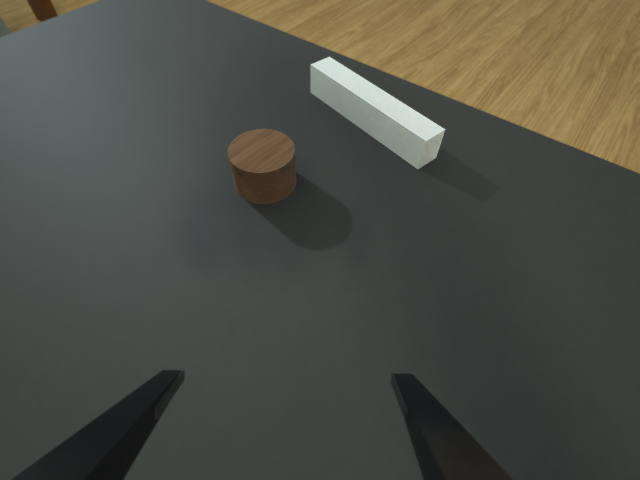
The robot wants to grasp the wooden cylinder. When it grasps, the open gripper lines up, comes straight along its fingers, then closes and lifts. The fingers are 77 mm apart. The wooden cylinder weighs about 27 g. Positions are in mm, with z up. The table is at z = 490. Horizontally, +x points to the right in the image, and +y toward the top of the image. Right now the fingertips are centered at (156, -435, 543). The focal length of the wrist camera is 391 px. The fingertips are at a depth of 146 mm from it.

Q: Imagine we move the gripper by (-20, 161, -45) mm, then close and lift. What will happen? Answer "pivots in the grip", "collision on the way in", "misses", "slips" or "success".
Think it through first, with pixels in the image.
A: Open fingertips: (220, 167) and (328, 169)
Their height above the table: 8 mm
Way in: clear.
The fingers overlap it by 32 mm from their tips.
Width at the pads: 43 mm
Once gripped, the pads press on it head-on.
Weight: about 27 g
Center of mass: (263, 166)
The pads can hold that.
Answer: success

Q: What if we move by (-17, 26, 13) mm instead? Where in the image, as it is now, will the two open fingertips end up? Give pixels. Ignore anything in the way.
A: (146, 295) and (345, 298)

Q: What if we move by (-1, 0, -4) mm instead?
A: (183, 378) and (385, 380)

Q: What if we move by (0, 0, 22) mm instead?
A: (167, 352) and (401, 356)

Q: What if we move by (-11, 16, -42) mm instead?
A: (192, 369) and (351, 371)

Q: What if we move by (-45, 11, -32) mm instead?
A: (108, 372) and (278, 375)

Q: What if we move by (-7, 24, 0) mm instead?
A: (181, 315) and (368, 318)

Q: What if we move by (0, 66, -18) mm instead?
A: (220, 256) and (371, 258)

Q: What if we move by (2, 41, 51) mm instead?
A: (174, 199) and (407, 203)
